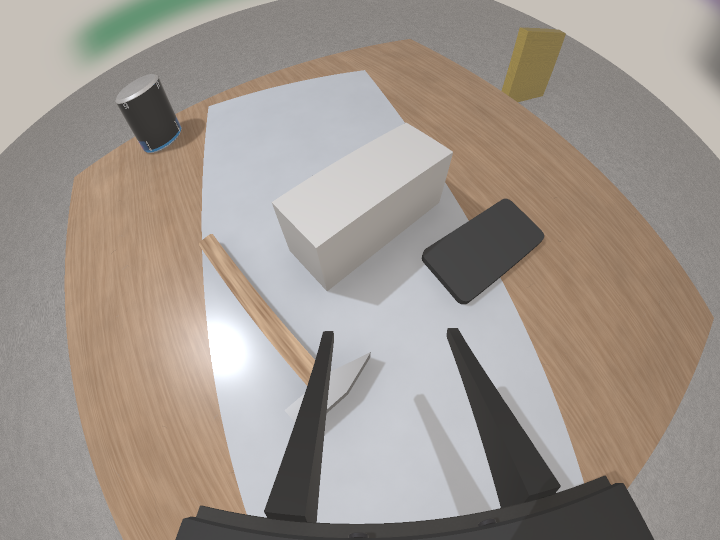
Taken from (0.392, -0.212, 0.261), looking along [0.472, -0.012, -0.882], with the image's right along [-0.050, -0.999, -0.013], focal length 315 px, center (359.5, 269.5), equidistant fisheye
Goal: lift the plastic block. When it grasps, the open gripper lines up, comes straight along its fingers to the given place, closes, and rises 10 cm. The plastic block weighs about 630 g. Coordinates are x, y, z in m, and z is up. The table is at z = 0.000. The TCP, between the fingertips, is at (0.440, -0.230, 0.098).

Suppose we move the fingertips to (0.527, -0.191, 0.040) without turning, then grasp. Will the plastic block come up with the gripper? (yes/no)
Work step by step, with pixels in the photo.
Open fingertips: (292, 254) and (367, 253)
Their height above the table: 0.040 m
Way in: clear.
The fingers overlap it by 0.023 m from their tips.
They meet a corner or a slope.
That's too steep for friction to hold.
Answer: no
